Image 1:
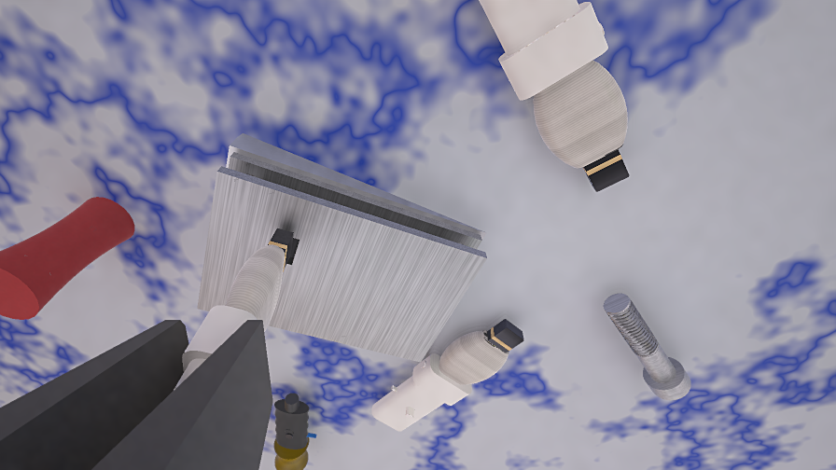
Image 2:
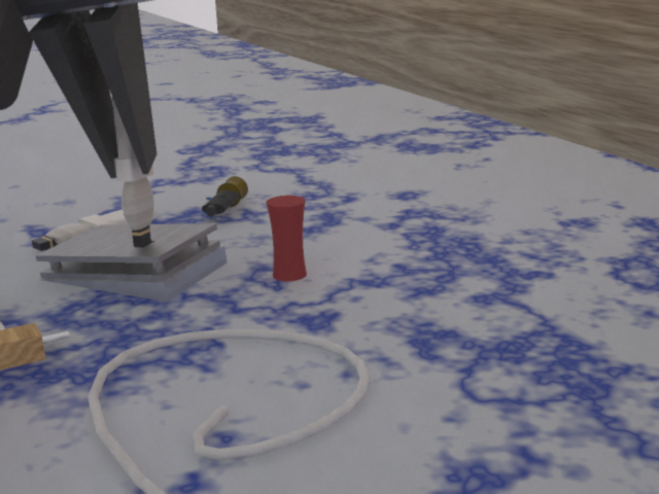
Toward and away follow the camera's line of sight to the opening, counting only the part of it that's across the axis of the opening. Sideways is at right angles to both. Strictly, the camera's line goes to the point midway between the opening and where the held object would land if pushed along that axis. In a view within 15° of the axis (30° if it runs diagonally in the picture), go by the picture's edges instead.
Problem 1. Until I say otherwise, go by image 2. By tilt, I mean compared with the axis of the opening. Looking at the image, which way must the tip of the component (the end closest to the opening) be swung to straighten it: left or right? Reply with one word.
right
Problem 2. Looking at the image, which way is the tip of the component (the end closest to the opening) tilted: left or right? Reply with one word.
left
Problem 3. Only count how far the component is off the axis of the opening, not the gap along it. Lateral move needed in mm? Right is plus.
1.1 mm
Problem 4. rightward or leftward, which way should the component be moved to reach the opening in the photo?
rightward
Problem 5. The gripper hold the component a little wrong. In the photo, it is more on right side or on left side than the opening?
Left side
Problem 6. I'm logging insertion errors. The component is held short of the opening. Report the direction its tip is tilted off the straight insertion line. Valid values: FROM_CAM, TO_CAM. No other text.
TO_CAM
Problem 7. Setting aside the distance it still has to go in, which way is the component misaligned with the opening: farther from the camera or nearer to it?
Nearer
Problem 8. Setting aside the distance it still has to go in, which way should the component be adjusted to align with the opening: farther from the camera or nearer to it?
Farther
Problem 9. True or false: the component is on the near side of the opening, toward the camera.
True
